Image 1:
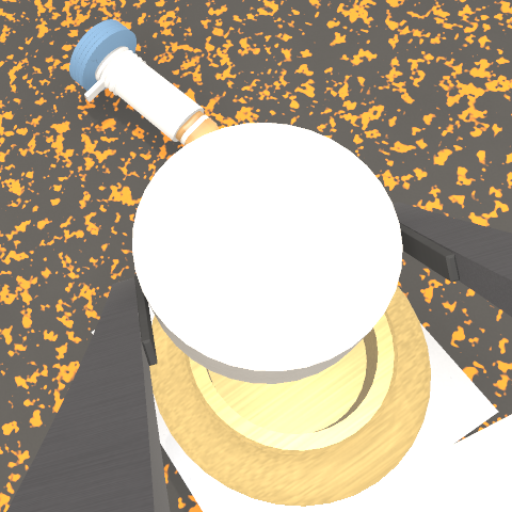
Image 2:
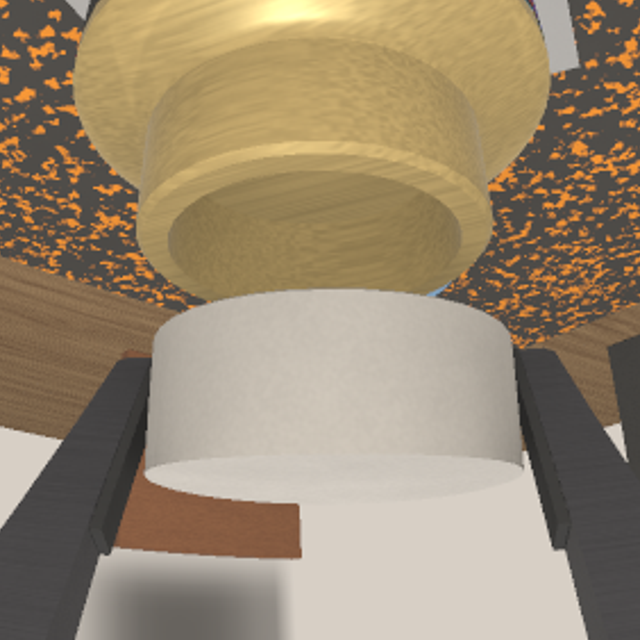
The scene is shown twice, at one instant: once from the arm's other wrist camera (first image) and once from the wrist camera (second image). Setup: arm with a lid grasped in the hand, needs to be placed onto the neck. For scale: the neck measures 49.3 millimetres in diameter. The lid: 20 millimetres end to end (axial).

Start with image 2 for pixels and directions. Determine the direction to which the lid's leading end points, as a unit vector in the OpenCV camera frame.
[-0.03, -0.85, 0.52]
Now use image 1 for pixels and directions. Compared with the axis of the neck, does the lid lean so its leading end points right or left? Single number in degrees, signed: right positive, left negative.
-1
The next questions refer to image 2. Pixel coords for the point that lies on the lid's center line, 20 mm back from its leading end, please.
x=334, y=484
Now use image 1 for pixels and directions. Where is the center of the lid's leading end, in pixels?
x=258, y=265
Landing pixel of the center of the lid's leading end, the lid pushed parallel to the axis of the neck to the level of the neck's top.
x=257, y=274
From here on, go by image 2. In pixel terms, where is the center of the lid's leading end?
x=332, y=355
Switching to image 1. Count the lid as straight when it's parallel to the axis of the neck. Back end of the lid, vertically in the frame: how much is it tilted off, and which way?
2°, up
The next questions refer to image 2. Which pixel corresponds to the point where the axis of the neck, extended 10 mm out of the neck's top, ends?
x=317, y=319
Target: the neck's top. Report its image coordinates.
x=315, y=251
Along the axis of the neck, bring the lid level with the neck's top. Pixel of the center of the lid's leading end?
x=330, y=302
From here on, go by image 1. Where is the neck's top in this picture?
x=287, y=343
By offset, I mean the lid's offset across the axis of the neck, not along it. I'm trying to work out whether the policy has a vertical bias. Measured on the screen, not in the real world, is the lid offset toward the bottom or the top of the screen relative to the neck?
Top
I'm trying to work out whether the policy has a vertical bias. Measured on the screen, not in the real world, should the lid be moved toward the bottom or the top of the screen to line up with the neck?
Bottom
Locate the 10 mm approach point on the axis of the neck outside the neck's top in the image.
x=289, y=337
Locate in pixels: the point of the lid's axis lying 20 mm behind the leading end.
x=261, y=237
